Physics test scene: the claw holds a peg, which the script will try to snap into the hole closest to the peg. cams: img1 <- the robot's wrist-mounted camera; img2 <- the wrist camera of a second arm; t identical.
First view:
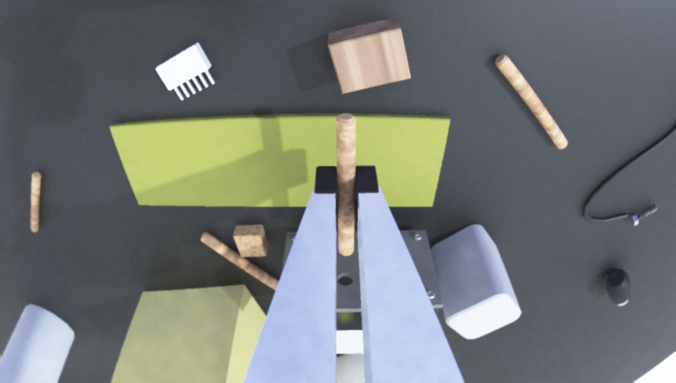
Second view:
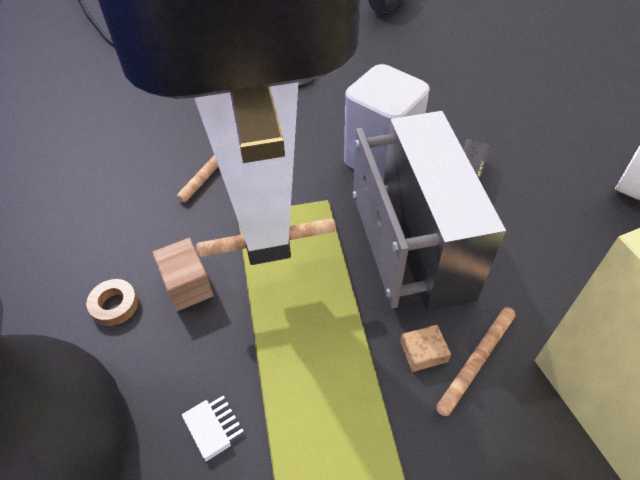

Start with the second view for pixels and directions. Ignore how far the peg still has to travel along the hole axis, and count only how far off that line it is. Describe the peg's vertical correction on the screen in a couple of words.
Move it down
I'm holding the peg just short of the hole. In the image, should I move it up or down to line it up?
down
